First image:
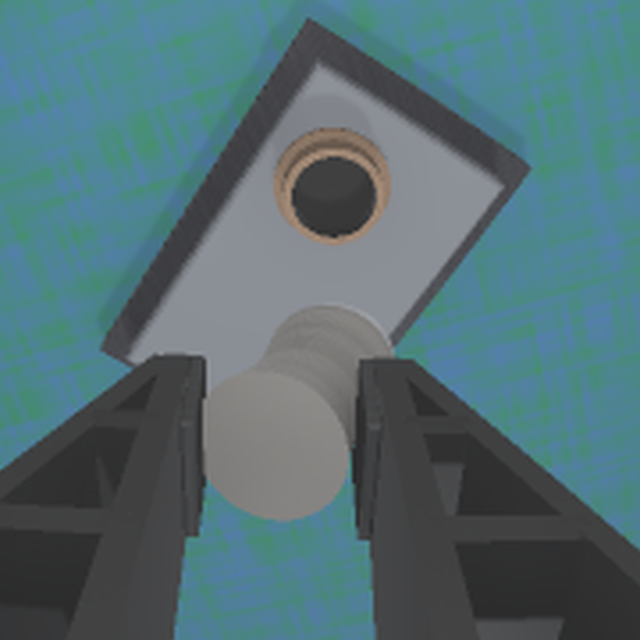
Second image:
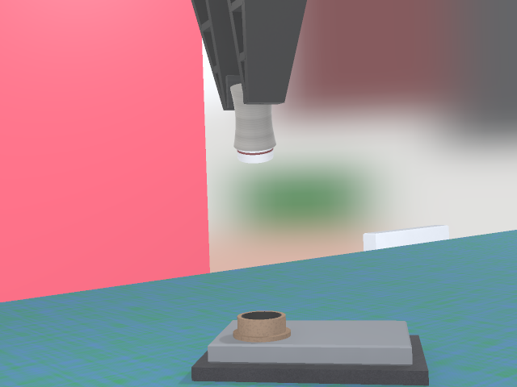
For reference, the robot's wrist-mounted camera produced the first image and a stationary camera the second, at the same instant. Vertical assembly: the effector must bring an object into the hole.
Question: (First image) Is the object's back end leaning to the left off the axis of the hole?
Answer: Yes

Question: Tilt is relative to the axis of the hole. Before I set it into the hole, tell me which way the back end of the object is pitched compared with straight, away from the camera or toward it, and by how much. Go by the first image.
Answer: Toward the camera by 11°

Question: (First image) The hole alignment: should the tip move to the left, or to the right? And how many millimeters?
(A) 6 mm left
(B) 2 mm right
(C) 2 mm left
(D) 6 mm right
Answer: B

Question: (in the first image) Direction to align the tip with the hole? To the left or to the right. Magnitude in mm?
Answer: 2 mm right

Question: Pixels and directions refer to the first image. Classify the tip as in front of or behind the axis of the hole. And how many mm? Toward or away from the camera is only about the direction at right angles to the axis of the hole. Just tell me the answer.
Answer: 1 mm in front

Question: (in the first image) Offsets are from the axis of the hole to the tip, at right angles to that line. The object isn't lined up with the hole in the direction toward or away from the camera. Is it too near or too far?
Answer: Too near
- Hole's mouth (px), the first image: (334, 197)
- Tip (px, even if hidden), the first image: (341, 355)
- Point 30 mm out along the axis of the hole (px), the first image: (342, 255)
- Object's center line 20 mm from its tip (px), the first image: (298, 411)
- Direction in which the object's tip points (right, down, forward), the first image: [0.41, -0.30, 0.86]
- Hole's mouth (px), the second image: (261, 315)
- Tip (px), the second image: (255, 157)
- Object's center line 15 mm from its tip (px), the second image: (253, 123)
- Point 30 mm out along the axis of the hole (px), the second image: (259, 245)
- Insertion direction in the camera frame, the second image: [0.03, 1.00, 0.02]
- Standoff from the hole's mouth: 68 mm
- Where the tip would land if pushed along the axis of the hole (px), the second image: (260, 316)
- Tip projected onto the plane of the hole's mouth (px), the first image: (323, 192)

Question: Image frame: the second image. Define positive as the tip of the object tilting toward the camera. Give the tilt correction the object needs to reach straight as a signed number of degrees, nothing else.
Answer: 20

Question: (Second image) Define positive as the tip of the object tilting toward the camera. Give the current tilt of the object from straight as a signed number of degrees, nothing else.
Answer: -20

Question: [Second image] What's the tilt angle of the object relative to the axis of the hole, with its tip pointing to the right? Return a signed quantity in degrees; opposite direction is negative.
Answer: 1
